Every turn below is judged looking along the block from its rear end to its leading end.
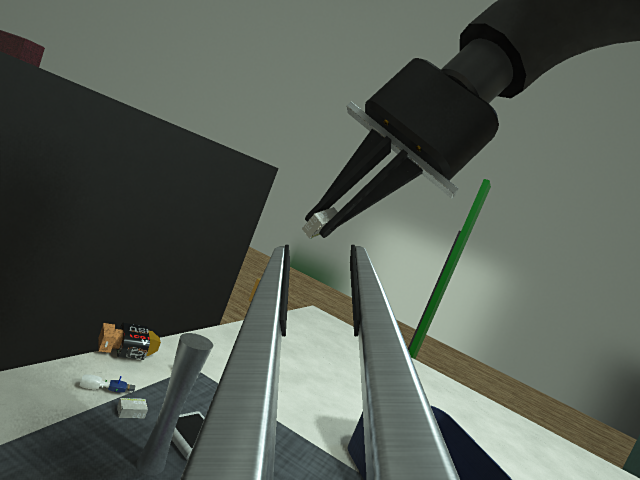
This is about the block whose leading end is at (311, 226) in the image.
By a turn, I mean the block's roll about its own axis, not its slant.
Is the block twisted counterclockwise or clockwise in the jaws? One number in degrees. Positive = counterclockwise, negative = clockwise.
+9

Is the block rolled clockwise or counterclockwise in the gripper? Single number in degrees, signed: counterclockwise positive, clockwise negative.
+9
